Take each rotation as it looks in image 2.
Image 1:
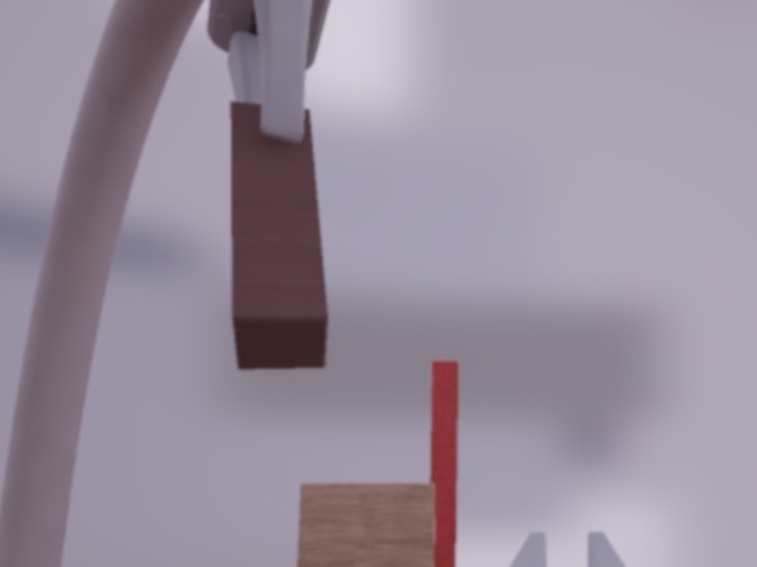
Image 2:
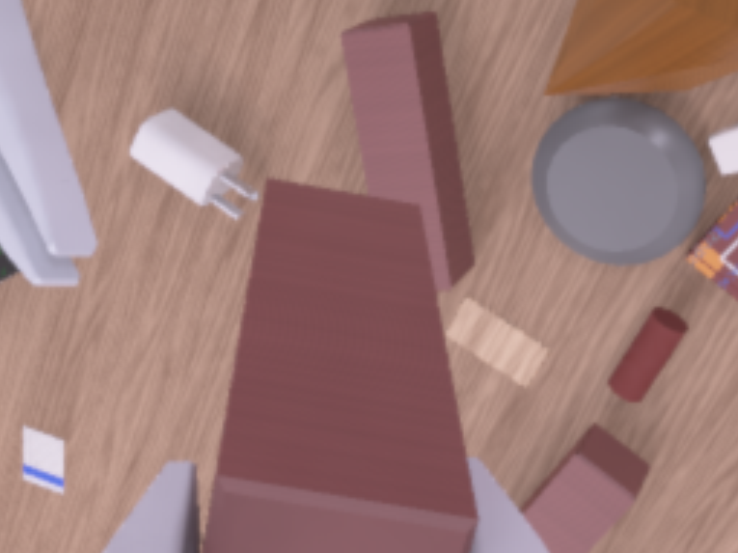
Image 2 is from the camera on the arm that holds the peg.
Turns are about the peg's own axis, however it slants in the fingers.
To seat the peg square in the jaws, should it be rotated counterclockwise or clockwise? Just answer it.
counterclockwise
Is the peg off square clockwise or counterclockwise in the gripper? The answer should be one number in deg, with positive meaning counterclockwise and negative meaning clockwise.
-11
